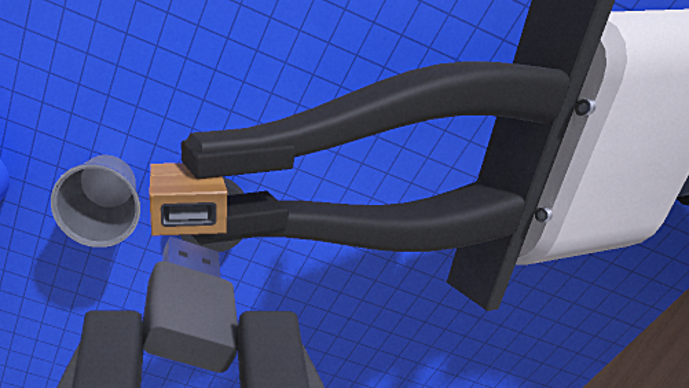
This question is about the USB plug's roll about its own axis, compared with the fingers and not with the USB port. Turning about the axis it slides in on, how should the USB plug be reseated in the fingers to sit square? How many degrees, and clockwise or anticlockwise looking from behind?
20.6 degrees anticlockwise
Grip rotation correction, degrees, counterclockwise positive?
+20.6°
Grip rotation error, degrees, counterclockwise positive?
-20.6°
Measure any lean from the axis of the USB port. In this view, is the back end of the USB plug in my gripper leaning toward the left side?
Yes
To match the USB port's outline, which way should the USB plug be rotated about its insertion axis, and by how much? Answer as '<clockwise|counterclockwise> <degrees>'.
counterclockwise 21.2
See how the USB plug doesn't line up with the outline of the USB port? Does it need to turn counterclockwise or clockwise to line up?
counterclockwise
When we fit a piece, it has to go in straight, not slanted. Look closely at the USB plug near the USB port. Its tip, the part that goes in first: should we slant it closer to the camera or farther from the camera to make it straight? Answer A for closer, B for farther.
B
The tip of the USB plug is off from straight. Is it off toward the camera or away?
toward
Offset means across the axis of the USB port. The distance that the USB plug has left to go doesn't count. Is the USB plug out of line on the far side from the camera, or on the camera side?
On the far side from the camera, 3.9 mm.
